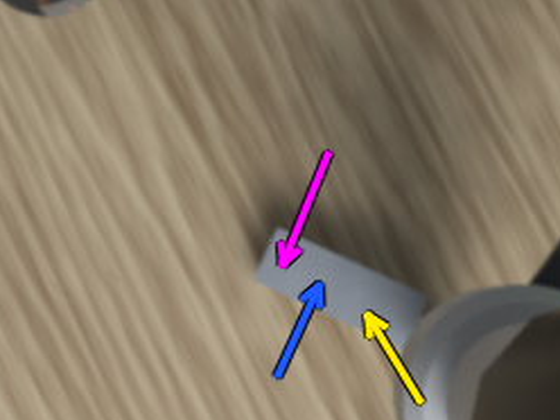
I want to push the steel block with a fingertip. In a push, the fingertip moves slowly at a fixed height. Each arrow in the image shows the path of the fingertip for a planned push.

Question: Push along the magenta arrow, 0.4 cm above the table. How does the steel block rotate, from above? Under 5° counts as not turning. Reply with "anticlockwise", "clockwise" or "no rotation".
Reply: anticlockwise
